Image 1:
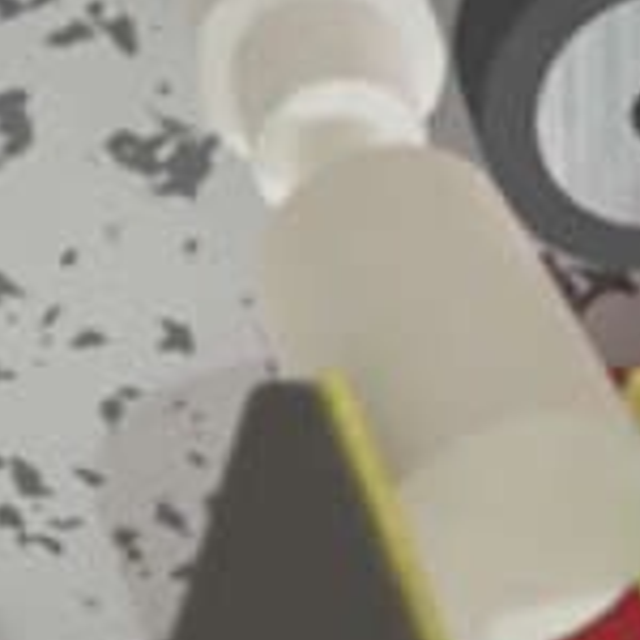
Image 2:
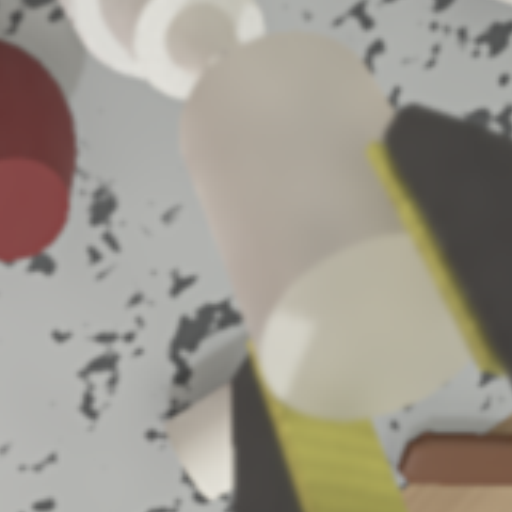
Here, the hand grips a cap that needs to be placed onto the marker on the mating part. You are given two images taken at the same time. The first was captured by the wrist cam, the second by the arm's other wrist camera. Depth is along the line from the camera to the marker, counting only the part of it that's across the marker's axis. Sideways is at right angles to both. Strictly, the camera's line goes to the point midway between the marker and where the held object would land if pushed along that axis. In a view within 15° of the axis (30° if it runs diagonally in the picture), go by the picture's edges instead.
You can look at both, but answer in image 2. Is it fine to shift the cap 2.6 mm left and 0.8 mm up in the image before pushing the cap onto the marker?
No. Swing the cap's rear end 8° up in the image, pivoting on its leading end. Then make that move, and slide it straight on.
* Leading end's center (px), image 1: [380, 260]
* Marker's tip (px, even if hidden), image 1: [356, 222]
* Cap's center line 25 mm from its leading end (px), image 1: [494, 496]
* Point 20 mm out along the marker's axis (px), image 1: [394, 391]
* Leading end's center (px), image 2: [278, 119]
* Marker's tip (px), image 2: [226, 73]
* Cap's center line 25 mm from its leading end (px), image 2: [363, 296]
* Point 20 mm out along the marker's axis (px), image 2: [294, 167]
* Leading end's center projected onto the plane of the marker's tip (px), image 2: [250, 81]
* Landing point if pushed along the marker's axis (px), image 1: [364, 193]
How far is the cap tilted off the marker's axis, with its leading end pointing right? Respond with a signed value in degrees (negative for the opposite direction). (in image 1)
-8
